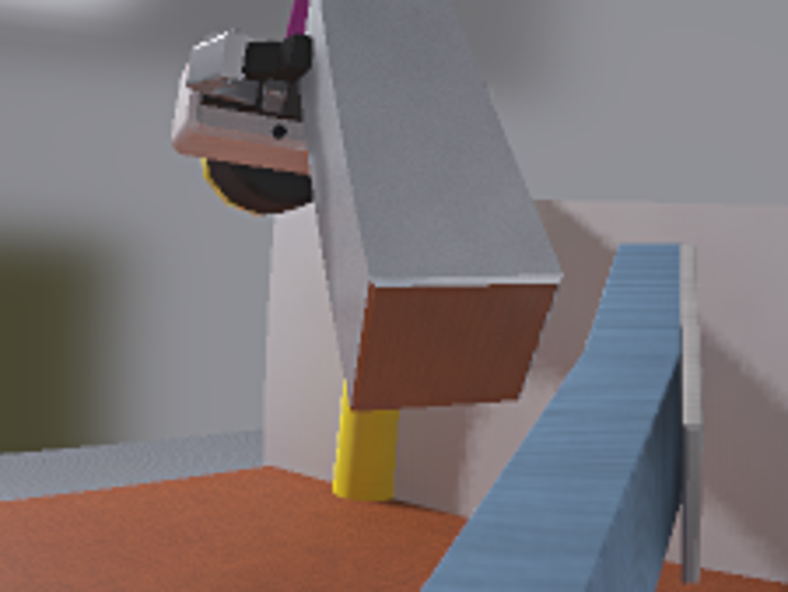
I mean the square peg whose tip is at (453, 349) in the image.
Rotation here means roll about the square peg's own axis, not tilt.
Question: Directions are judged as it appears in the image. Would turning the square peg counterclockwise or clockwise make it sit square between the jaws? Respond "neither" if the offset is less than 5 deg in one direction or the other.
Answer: Clockwise
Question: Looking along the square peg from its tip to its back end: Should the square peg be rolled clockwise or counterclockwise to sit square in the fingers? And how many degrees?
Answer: Clockwise, 10 deg
